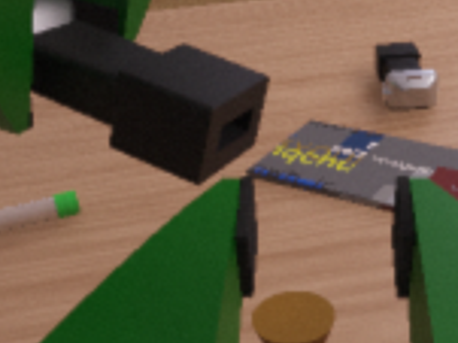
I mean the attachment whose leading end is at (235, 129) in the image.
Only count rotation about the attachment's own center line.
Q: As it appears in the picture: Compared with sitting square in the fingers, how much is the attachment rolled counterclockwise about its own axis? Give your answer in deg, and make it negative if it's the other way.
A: -7
